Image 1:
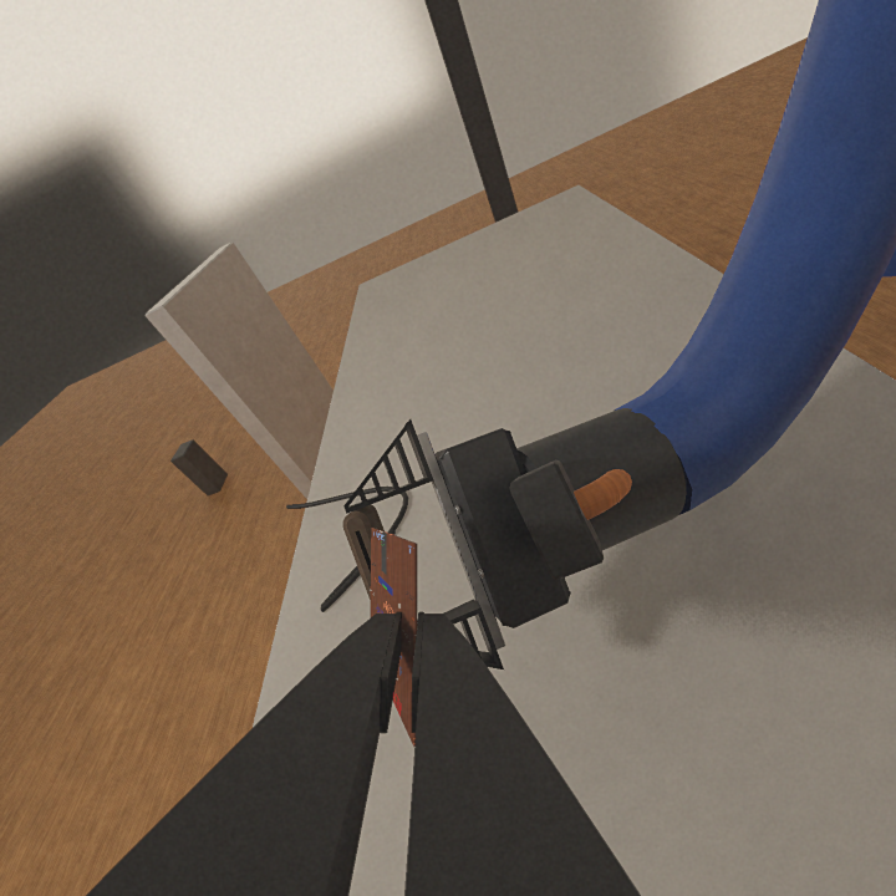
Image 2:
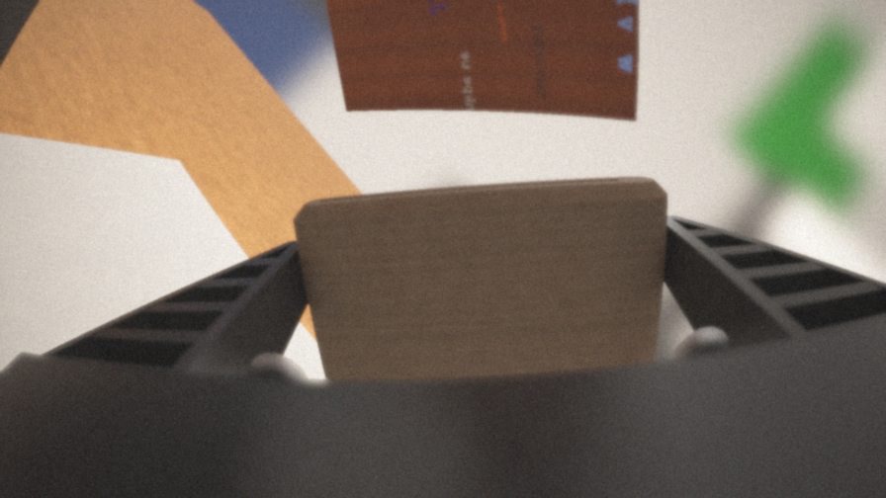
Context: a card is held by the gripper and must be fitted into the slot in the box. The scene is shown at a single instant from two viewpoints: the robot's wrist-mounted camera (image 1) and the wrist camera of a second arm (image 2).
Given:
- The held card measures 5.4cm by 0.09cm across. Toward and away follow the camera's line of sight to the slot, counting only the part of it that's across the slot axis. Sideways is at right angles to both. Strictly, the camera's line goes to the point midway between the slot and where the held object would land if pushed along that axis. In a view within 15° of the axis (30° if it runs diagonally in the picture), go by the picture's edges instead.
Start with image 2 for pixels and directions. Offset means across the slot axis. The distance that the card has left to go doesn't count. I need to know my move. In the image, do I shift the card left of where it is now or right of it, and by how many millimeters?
Left of it, 3 mm

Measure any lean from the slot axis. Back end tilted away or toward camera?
toward

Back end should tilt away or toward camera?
away

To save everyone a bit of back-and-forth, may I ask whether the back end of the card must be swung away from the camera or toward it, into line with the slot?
Away
